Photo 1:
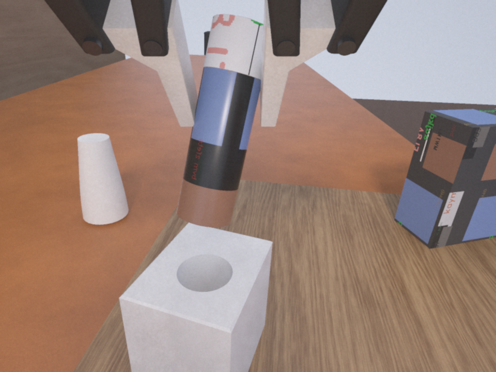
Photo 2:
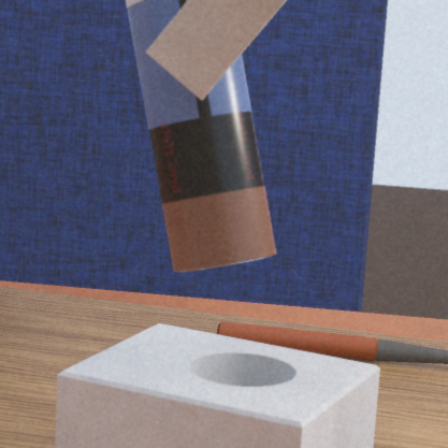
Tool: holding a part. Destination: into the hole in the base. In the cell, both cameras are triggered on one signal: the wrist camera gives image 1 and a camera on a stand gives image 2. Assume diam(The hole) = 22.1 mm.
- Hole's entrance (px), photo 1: [204, 271]
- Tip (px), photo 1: [203, 217]
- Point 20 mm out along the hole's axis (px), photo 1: [204, 229]
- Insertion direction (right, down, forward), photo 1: [-0.05, 0.89, 0.45]
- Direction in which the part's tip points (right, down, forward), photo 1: [-0.22, 0.96, 0.20]
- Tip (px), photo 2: [225, 263]
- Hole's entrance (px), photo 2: [243, 369]
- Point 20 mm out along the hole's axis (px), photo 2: [248, 275]
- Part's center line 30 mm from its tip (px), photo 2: [199, 116]
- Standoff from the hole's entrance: 22 mm
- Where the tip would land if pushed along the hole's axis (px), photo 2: [219, 368]
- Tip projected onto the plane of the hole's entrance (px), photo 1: [204, 263]
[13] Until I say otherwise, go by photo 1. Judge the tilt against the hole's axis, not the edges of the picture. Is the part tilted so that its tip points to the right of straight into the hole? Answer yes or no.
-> no
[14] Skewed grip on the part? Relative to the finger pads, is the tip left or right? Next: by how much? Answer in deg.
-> Left, 13°
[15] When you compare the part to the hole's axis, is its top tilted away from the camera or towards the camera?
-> Away
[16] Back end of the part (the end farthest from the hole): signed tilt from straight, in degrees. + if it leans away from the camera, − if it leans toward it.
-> 13°
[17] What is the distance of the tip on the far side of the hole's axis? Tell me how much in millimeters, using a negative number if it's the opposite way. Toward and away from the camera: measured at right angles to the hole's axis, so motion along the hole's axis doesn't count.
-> 5
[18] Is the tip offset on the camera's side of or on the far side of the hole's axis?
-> Far side
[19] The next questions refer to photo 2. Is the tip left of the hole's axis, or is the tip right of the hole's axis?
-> Left
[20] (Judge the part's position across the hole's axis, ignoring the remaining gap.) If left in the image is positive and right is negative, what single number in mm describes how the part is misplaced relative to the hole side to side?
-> +5 mm
